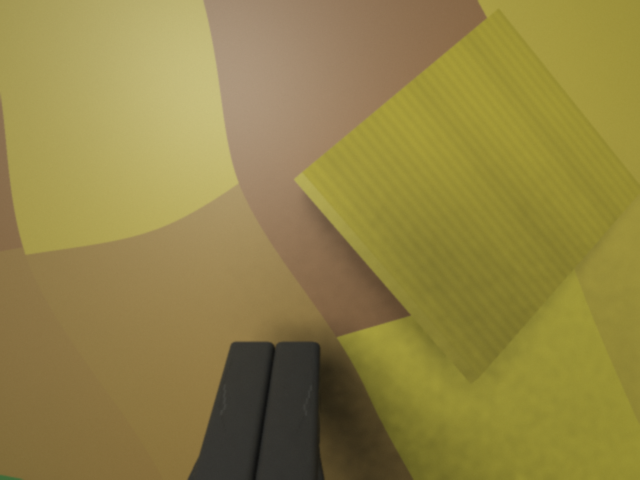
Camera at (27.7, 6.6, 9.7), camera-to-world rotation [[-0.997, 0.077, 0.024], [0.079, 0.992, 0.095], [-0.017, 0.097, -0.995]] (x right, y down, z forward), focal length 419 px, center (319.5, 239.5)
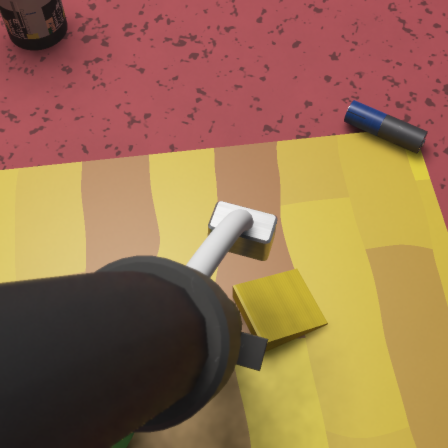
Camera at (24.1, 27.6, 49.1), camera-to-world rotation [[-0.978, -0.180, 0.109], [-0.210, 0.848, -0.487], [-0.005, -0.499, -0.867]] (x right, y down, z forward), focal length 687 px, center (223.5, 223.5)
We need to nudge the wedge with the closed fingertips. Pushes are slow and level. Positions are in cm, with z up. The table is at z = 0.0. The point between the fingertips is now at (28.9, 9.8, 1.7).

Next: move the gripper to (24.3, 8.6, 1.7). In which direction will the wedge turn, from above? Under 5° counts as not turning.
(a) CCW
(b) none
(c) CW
a

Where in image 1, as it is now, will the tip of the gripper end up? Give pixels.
(507, 286)

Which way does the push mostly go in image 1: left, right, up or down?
right

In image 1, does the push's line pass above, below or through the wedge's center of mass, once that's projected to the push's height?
Below it

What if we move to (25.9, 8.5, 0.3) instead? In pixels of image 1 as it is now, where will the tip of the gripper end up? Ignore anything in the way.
(413, 277)
